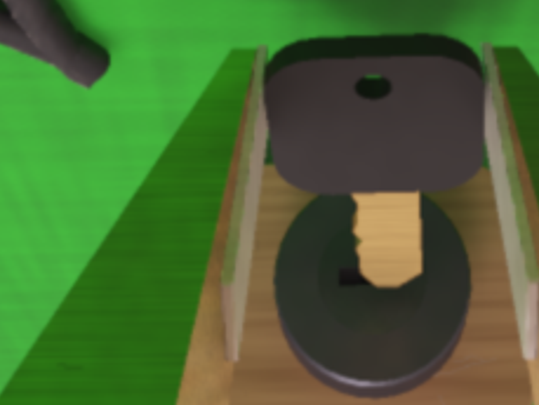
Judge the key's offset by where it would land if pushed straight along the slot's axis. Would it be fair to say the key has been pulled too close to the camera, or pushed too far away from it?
pulled
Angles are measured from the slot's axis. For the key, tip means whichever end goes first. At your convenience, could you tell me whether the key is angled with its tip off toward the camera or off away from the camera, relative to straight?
Toward
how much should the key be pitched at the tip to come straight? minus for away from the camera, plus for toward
-13°
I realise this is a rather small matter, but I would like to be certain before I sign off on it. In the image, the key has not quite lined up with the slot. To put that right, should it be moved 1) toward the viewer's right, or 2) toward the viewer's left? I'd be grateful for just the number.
2
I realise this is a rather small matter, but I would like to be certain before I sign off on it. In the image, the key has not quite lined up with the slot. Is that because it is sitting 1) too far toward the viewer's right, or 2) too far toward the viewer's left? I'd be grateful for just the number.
1
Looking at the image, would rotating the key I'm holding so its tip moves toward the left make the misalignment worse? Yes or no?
No
